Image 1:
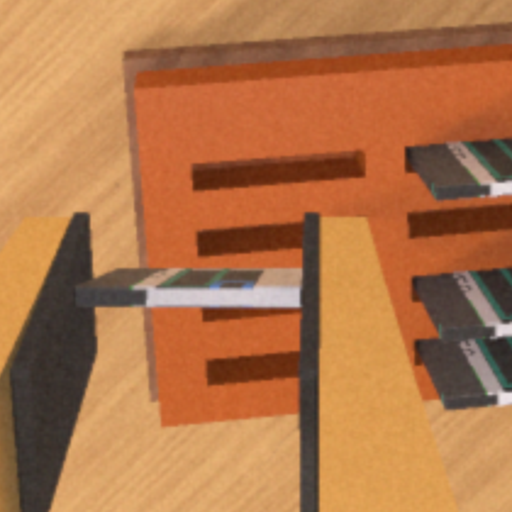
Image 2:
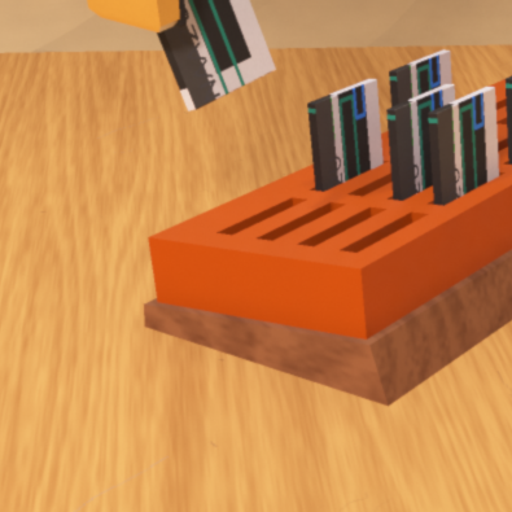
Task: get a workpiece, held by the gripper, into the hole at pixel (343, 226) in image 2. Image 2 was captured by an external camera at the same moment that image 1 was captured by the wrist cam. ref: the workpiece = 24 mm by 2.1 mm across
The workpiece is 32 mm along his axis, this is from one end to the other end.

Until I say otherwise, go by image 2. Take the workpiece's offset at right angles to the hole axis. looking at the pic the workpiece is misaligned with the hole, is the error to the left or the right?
to the left

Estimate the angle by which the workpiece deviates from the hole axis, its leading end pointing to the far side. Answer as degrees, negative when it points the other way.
-5.7

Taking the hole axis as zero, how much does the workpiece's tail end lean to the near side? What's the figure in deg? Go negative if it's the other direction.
-5.7

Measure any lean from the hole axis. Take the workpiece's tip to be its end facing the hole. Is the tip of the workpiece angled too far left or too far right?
Too far right

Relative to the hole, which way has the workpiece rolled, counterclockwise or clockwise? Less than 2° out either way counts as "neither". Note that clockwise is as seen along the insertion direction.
clockwise

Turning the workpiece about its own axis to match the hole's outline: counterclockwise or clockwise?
counterclockwise
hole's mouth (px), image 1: (287, 301)
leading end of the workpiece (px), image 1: (212, 275)
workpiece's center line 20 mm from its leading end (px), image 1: (198, 288)
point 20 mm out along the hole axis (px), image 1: (299, 351)
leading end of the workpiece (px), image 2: (233, 90)
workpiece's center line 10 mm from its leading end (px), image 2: (214, 41)
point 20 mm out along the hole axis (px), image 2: (334, 129)
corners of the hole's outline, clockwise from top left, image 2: (296, 244), (370, 206), (387, 209), (313, 246)
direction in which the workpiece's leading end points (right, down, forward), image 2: [0.34, 0.89, 0.31]
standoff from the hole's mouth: 29.3 mm
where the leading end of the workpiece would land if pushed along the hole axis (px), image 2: (250, 234)
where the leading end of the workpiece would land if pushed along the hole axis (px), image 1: (206, 211)
